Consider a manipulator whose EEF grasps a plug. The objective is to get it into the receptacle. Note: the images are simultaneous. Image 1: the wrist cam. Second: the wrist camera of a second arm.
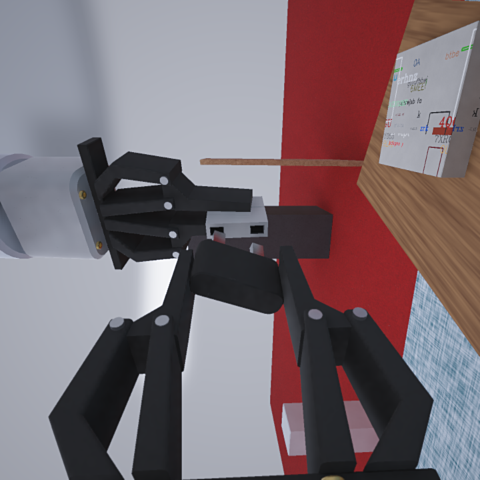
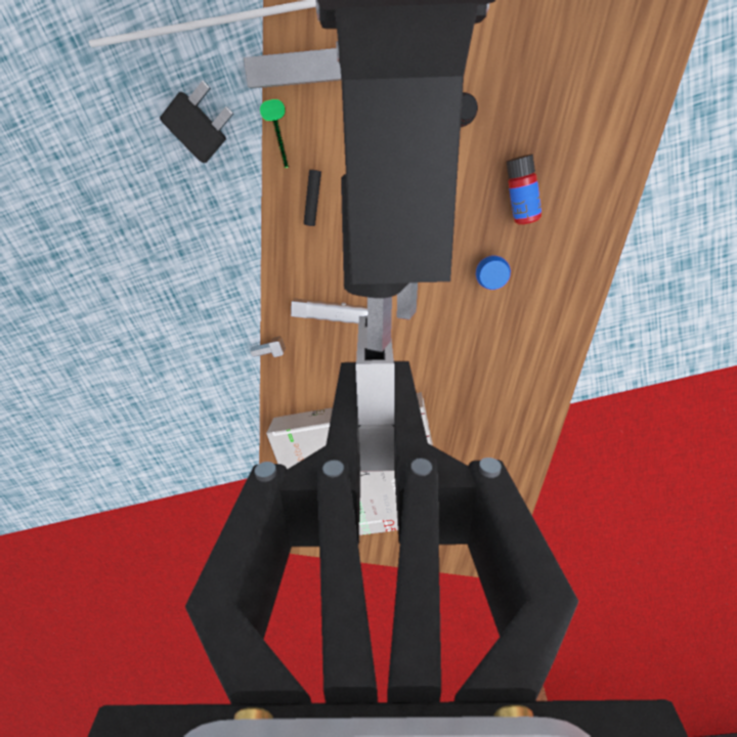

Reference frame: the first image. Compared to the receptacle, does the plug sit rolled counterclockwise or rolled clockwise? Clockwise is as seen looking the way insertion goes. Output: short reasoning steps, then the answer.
Across its leading end, its midline runs from (213, 232) to (261, 248)
Matched to the receptacle, that would run from (212, 241) to (263, 240)
So it's rolled about 23° clockwise
=> clockwise

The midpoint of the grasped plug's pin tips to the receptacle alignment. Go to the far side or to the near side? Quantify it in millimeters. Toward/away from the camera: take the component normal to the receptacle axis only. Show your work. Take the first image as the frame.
The first image: leading end at (237, 240), receptacle at (237, 230)
The second image: leading end at (393, 330), receptacle at (374, 336)
Let g be the gap along the axis, d the offset away from the first image's camera, and s the offset to the right in the first image
s ≈ 0.2 mm
In the first image it looks 5.6 mm out along the axis: 0.51 g + 0.86 d = 5.6
In the second image it looks 1.7 mm out along the axis: 0.92 g + 0.4 s = 1.7
Solving: g = 1.8 mm, d = 5.5 mm
=> 5.5 mm to the near side

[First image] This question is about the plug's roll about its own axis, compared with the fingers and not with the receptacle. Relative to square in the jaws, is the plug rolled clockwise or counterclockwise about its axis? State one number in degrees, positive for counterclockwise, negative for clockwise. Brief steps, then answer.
Across its leading end, its midline runs from (213, 232) to (261, 248)
Square in the fingers, that would run from (212, 241) to (263, 240)
So it's rolled about 23° clockwise
=> -23

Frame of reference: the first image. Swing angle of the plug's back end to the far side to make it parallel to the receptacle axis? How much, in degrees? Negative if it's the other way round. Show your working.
If it were straight, the plug would be seen about 33° from end-on
It's seen about 34° from end-on
Its back end leans 34 - 33 = 1° to the far side, so its leading end points to the near side
=> -1

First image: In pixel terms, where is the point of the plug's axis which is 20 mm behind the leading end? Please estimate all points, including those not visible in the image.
(237, 263)

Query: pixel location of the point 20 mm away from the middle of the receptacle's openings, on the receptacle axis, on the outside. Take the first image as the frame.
(238, 251)

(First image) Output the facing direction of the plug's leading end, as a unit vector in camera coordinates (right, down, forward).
[0.01, -0.54, 0.84]

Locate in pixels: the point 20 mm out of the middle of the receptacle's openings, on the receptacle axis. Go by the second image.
(372, 266)

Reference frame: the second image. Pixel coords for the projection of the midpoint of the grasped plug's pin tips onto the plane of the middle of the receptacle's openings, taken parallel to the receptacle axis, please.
(393, 336)

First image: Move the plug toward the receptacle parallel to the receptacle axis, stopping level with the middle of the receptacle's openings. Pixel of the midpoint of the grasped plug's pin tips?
(237, 238)

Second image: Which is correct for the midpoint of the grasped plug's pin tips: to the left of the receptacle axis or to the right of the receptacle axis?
right
